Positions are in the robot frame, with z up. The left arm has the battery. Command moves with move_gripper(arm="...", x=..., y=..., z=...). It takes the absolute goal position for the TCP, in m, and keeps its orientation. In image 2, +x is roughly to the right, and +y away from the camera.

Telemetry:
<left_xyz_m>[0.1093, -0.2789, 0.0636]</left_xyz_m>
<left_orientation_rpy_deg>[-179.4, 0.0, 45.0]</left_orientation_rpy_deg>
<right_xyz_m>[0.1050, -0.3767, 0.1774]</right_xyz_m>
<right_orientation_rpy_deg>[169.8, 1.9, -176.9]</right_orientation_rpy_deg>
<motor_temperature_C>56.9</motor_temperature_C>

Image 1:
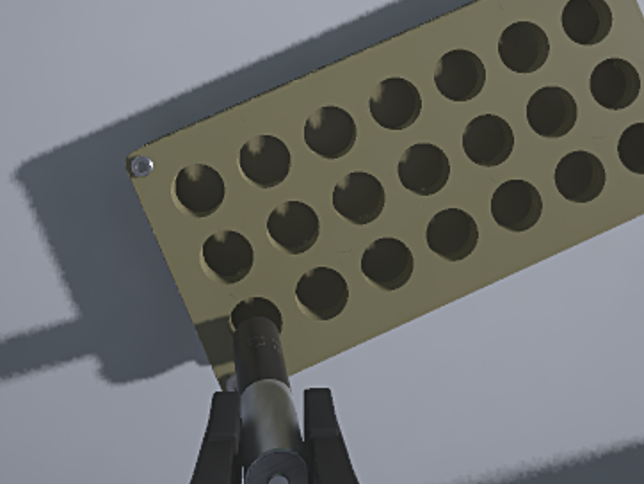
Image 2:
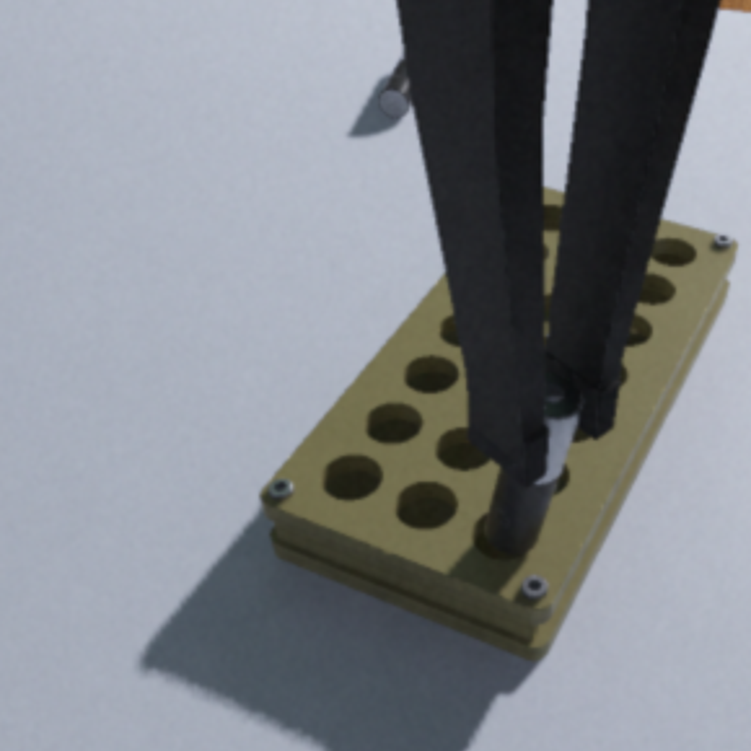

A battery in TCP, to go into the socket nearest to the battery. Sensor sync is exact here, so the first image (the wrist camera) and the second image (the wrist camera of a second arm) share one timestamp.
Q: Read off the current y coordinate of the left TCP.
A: -0.2789
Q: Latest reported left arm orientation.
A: [-179.4, 0.0, 45.0]
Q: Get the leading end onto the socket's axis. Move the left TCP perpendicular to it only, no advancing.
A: move_gripper(arm="left", x=0.1073, y=-0.2770, z=0.0636)
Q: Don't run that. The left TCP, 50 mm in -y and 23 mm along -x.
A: move_gripper(arm="left", x=0.0863, y=-0.3289, z=0.0636)
